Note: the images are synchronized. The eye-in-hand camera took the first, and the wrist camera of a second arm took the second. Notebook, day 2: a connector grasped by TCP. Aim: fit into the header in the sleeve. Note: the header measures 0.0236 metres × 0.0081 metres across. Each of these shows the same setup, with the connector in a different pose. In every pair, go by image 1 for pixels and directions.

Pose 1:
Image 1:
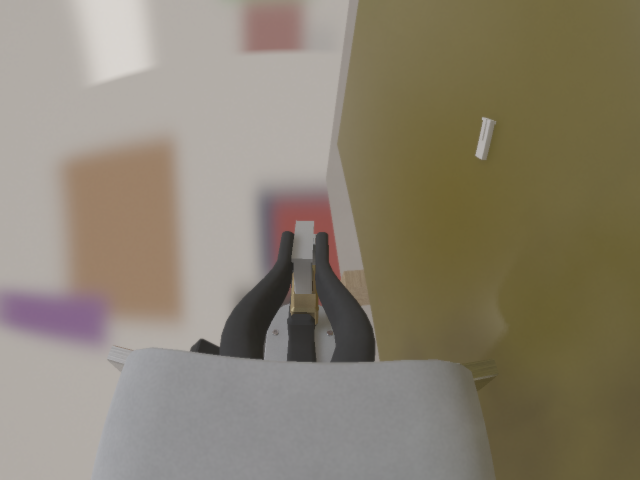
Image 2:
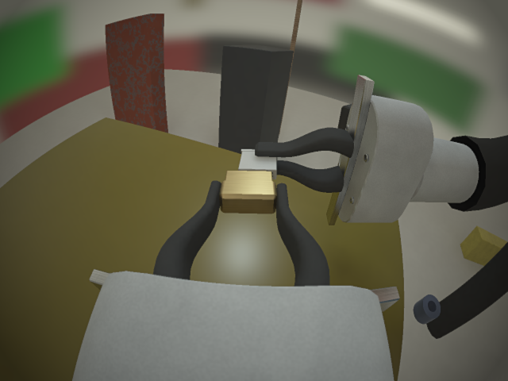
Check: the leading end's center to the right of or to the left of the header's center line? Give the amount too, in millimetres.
left, 0.3 mm

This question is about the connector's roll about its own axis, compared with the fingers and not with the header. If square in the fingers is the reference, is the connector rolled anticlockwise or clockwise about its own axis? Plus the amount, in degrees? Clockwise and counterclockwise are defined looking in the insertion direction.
0.0°

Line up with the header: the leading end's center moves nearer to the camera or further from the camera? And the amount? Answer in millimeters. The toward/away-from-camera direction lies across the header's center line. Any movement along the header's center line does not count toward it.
further, 4.8 mm

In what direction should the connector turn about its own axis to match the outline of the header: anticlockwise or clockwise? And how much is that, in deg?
anticlockwise, 2.0°

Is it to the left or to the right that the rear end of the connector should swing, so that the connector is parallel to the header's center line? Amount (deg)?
right, 1.3°

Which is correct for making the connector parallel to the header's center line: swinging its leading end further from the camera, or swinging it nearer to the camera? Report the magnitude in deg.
nearer, 3.7°

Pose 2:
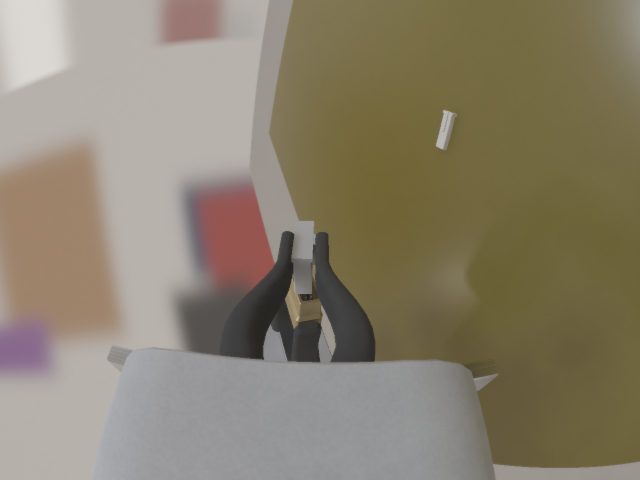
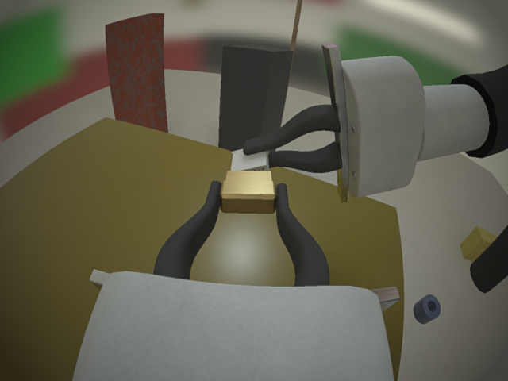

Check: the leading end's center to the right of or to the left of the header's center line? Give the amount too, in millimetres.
0.0 mm

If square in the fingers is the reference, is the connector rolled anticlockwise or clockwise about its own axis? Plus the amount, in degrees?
0.0°

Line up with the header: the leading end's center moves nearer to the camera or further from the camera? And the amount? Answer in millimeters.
further, 0.1 mm

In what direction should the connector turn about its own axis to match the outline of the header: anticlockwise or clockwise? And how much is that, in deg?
anticlockwise, 17.9°

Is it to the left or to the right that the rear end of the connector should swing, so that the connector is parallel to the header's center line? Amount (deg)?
right, 4.8°

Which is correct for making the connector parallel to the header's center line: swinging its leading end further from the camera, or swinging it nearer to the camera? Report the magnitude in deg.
nearer, 1.9°
